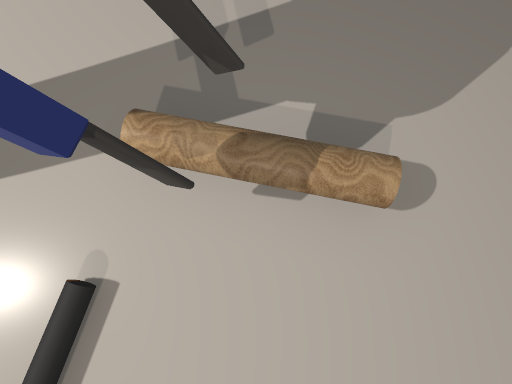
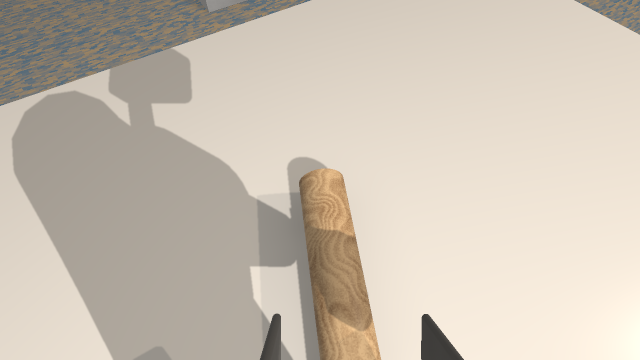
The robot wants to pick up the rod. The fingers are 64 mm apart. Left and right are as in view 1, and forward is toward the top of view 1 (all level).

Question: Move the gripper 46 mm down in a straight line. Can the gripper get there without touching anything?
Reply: No.
